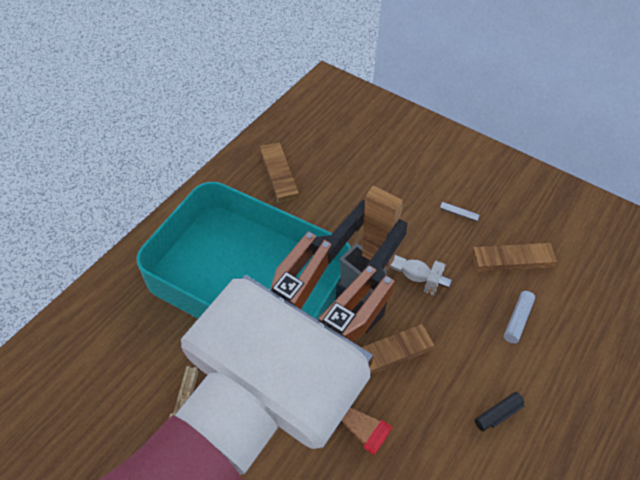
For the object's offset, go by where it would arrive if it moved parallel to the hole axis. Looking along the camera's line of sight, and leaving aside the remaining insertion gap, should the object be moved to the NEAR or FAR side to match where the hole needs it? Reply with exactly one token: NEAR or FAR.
FAR
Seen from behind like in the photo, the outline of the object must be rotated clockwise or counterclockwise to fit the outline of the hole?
clockwise
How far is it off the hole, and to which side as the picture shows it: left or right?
12.6 mm to the right
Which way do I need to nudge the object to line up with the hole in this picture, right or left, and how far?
Left, 12.6 mm
